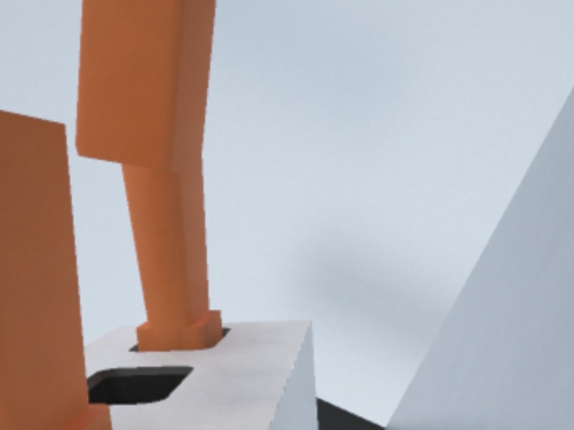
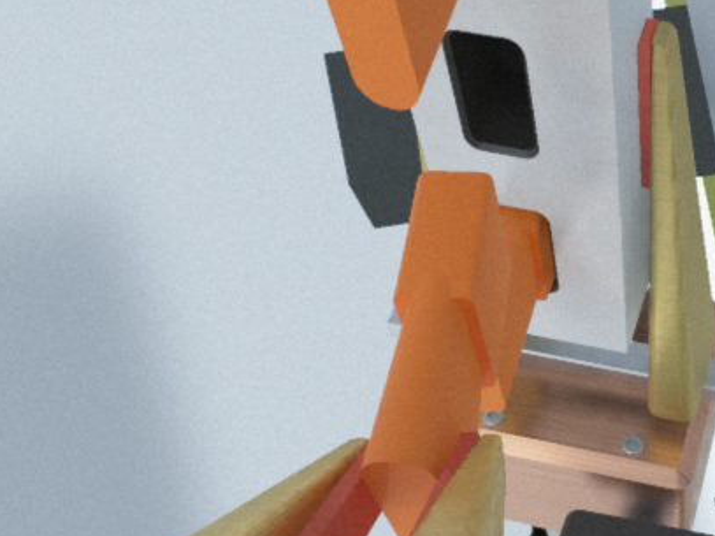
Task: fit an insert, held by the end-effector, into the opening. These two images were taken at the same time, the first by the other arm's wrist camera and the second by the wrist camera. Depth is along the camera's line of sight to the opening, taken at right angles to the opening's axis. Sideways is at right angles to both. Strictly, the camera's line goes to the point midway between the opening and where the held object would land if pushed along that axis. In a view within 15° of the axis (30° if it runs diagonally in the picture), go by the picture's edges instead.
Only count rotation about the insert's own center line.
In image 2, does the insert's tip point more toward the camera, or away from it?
away
